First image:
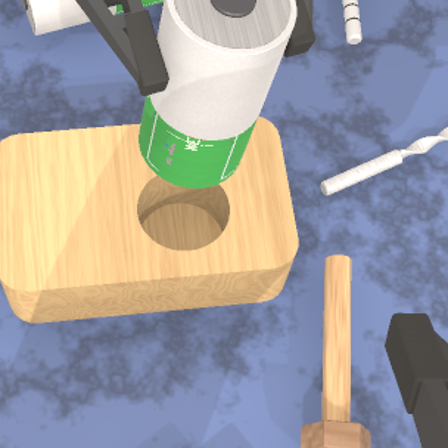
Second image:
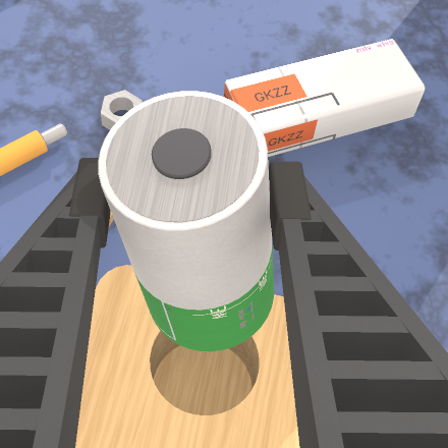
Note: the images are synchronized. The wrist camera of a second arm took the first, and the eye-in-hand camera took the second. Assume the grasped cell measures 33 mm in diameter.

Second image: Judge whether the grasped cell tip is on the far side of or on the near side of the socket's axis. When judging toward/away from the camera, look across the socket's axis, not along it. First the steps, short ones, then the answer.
The second image: tip at (210, 291), socket at (204, 360)
The first image: tip at (190, 143), socket at (183, 208)
Let g be the gap along the axis, d the offset away from the second image's camera, and s the offset to the right in the second image
s ≈ 0.0 mm
In the second image it looks 17.5 mm out along the axis: 0.35 g + 0.94 d = 17.5
In the first image it looks 20.2 mm out along the axis: 0.48 g - 0.83 d - 0.28 s = 20.2
Solving: g = 45.2 mm, d = 1.8 mm
Final answer: Far side
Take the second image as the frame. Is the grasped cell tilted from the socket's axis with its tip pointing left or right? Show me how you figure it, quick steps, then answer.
Tip at (210, 291)
50 mm back along its center line: (188, 186)
If it were straight, that would be at (219, 186)
The difference has a component of 31.0 px left
At about 4.89 px/mm, that's 31.0 / 4.89 = 6.3 mm
Its upper end leans asin(6.3 / 50) = 7° that way, so its tip points right
Final answer: Right
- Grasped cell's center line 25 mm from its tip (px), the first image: (205, 92)
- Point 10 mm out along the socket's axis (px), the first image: (184, 195)
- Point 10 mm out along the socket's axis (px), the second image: (205, 348)
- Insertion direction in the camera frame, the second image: [-0.03, 0.56, 0.83]
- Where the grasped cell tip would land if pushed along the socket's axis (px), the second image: (205, 354)
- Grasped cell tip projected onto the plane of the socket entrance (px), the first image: (184, 213)
